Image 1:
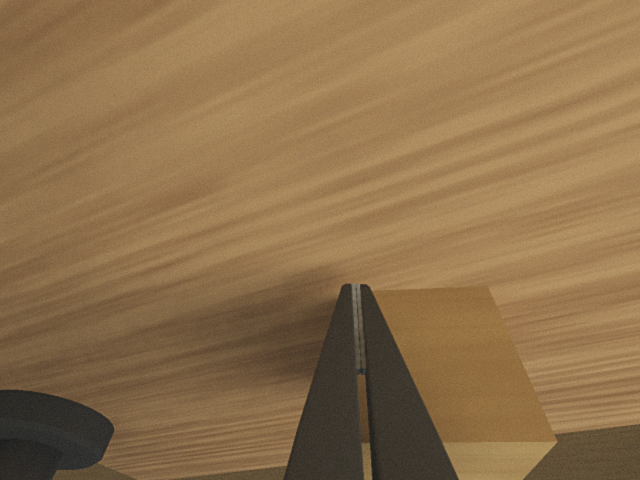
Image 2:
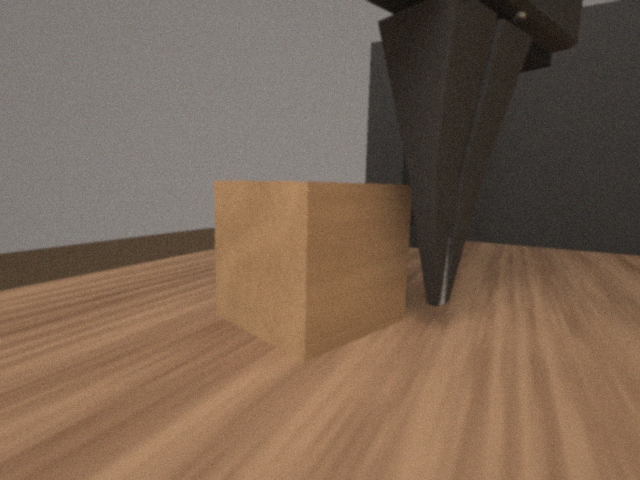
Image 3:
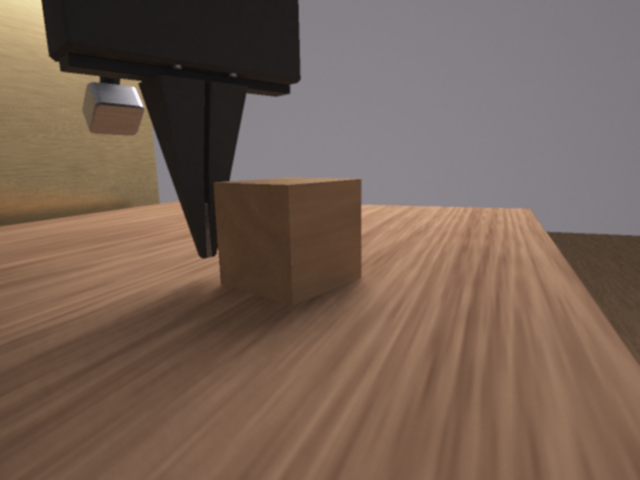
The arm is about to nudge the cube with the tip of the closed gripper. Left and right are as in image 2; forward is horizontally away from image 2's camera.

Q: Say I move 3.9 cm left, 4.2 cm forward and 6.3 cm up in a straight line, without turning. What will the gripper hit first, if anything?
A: The cube
